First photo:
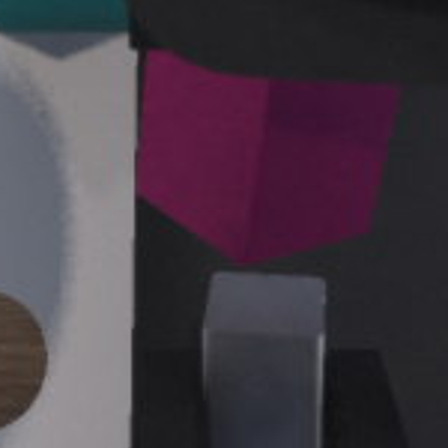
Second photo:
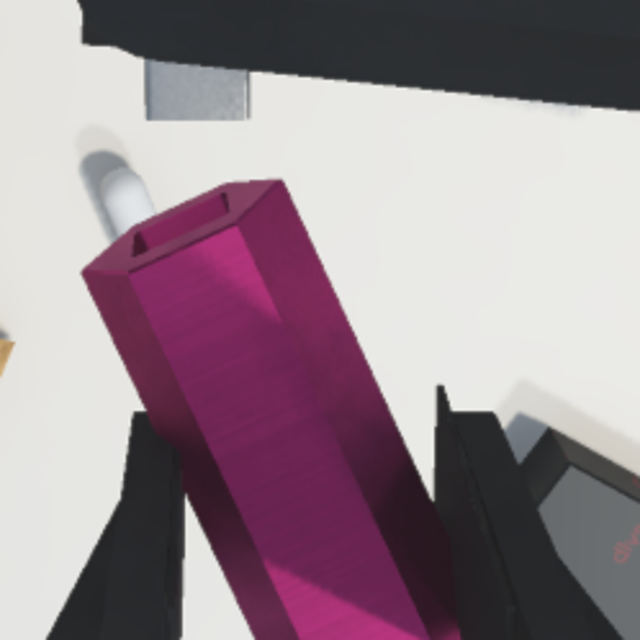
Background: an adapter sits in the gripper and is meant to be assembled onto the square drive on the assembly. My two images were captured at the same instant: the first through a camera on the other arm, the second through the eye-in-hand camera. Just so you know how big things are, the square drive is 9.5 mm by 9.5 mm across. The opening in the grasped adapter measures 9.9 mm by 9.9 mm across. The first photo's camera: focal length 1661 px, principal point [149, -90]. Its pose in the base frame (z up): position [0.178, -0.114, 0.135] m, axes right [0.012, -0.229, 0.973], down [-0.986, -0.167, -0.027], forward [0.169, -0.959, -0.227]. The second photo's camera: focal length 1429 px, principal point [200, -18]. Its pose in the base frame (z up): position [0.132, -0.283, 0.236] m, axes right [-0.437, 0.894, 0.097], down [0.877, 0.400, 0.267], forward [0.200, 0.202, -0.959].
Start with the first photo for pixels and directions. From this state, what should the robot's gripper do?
Swing the adapter's tail end 5.1° left and 24.8° away from the camera, pivoting on its leading end. Roll it 2.3° counterclockwise, as seen from its tail end. Move the adapter 0.8 mm right and 1.7 mm toward the camera. Then slide it straight on.
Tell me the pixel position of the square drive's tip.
[265, 303]
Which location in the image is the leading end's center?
[258, 163]
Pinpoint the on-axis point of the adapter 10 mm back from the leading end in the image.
[271, 79]
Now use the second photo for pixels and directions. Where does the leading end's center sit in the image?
[180, 223]
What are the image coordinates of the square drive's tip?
[197, 106]
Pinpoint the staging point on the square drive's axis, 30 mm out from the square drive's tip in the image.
[199, 408]
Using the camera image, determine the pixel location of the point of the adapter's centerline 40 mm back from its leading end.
[355, 596]
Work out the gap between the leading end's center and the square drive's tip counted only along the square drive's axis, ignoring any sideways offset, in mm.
11.7 mm
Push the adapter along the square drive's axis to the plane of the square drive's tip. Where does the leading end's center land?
[179, 104]
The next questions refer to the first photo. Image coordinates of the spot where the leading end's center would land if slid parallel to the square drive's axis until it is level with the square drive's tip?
[256, 292]
